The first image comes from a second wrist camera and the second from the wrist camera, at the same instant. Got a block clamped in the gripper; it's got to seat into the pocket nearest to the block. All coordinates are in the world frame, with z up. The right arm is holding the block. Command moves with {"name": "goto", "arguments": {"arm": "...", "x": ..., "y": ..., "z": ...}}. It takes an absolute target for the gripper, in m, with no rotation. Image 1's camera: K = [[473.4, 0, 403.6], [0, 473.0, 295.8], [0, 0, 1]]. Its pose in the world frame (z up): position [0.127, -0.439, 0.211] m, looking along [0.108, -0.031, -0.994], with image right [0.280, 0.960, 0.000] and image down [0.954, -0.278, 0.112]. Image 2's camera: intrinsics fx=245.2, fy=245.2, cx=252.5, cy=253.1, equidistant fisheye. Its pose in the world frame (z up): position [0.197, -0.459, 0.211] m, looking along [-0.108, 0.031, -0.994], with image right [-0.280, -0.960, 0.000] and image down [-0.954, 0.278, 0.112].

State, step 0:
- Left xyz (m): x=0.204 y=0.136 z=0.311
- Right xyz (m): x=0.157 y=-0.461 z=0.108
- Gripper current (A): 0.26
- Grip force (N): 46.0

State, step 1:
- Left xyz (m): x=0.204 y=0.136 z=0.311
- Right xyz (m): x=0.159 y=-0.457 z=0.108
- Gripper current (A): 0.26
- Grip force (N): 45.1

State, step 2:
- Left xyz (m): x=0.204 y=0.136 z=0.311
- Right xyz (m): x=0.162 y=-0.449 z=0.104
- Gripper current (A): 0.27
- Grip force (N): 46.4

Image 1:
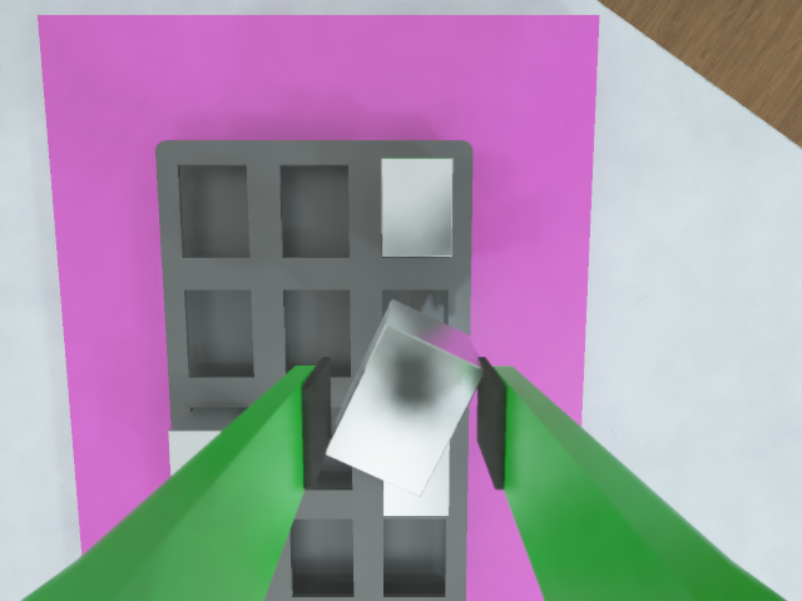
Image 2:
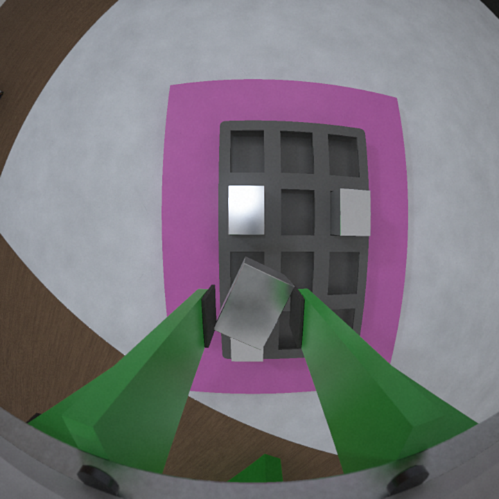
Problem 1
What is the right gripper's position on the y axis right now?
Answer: -0.449

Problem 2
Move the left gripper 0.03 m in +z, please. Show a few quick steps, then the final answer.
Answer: Now at x=0.204 y=0.136 z=0.311
Move by x=0.000 y=0.000 z=0.030
x: 0.204 + 0.000 = 0.204
y: 0.136 + 0.000 = 0.136
z: 0.311 + 0.030 = 0.341
Answer: {"name": "goto", "arguments": {"arm": "left", "x": 0.204, "y": 0.136, "z": 0.341}}

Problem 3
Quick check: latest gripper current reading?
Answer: 0.27 A

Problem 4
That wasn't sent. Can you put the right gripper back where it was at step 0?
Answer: {"name": "goto", "arguments": {"arm": "right", "x": 0.157, "y": -0.461, "z": 0.108}}
